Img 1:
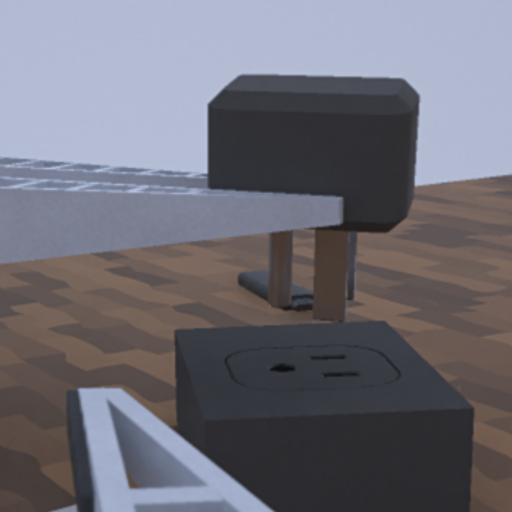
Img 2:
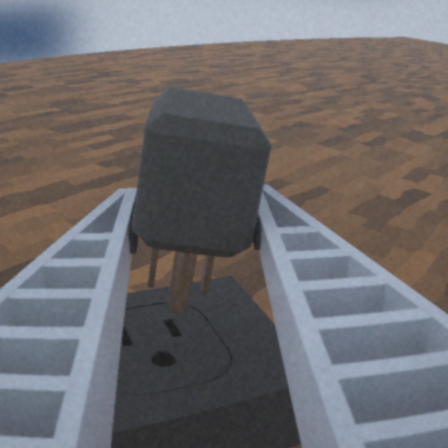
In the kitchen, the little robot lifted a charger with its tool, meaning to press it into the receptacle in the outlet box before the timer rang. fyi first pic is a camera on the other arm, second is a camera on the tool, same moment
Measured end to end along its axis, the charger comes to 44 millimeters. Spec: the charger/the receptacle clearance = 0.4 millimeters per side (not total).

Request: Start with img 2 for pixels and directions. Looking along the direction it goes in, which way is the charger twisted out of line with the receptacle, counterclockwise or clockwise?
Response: It's twisted 20° clockwise out of line.
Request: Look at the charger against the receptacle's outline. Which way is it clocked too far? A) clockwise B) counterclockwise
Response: A
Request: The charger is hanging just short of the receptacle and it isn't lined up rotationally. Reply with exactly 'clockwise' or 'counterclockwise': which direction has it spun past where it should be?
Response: clockwise
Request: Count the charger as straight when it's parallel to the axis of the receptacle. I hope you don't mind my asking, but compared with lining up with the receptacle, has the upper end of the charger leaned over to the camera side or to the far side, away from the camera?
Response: Far side
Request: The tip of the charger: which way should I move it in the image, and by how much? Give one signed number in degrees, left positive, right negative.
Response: -7°
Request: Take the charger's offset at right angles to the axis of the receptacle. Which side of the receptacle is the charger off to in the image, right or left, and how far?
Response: Right, 5.2 mm
